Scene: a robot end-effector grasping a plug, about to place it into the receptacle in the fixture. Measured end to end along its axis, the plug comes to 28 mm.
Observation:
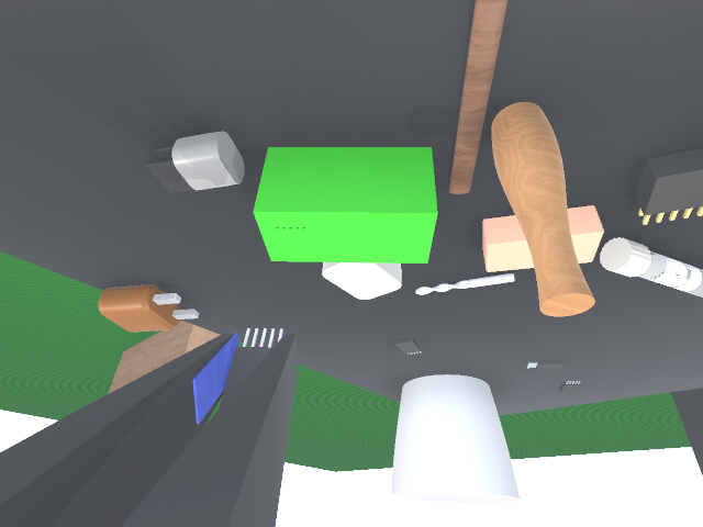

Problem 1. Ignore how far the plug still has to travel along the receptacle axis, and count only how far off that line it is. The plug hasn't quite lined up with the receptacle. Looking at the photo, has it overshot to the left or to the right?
It has overshot to the left.
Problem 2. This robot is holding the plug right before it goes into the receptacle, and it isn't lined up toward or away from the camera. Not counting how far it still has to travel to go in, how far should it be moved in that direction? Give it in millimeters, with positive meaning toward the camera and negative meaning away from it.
-6.2 mm
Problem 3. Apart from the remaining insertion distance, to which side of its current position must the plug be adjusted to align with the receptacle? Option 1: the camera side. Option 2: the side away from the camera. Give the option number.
2
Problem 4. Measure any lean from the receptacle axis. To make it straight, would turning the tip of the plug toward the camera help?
Yes
